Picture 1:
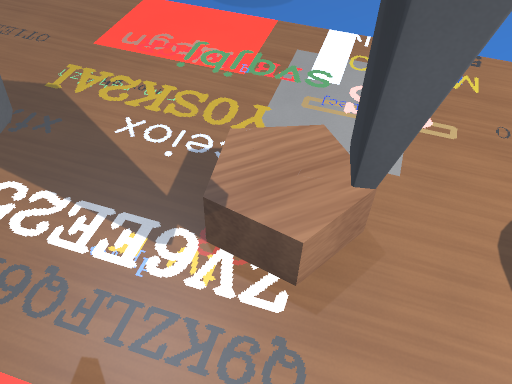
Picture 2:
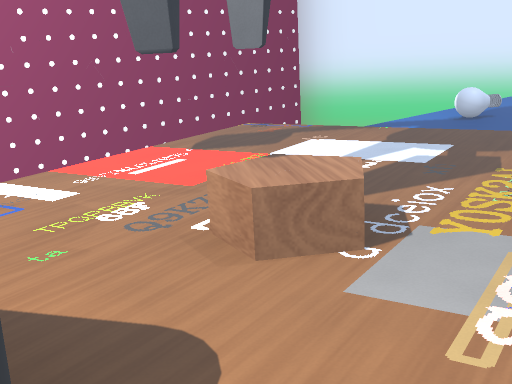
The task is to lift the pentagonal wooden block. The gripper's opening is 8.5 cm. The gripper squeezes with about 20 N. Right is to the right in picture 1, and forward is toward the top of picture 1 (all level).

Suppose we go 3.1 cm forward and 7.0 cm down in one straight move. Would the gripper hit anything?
Yes.
